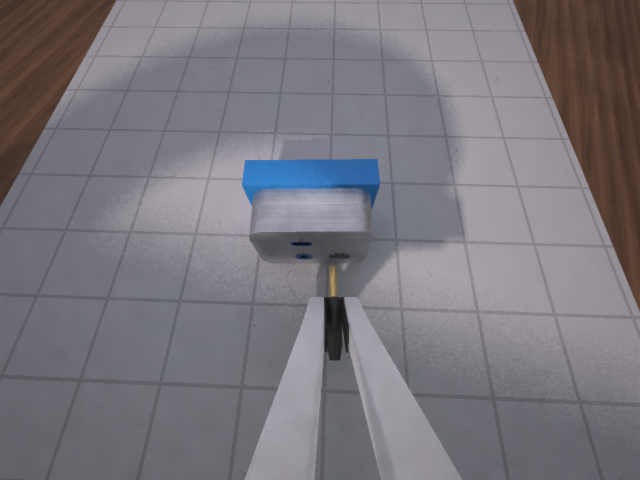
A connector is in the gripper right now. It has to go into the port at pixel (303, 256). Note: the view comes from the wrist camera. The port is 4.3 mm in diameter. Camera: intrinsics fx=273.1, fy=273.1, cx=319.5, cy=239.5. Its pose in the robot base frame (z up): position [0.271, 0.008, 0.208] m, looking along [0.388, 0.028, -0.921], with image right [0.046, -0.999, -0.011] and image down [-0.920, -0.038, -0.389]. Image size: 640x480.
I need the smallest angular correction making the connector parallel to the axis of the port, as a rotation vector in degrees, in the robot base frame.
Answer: [0, 0, 0]
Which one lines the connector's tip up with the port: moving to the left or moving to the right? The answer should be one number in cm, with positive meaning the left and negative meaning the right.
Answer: 1.62
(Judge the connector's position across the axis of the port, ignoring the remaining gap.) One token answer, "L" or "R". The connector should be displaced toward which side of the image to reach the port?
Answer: L
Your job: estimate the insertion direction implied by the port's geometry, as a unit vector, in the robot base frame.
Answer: [1.00, 0.05, 0.00]
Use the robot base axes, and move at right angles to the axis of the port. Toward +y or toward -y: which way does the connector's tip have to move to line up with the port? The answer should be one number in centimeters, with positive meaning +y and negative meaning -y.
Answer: 1.62
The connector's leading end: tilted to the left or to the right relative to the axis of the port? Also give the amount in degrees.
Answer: 0 degrees
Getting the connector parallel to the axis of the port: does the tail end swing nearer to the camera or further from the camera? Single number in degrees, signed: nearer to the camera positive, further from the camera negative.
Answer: 0
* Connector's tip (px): (332, 265)
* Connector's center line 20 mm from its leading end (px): (333, 302)
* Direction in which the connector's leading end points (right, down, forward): [0.00, -0.92, 0.39]
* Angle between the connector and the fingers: 56 degrees
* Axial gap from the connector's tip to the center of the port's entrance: 0.58 cm
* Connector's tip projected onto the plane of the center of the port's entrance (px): (332, 255)
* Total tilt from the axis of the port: 0 degrees
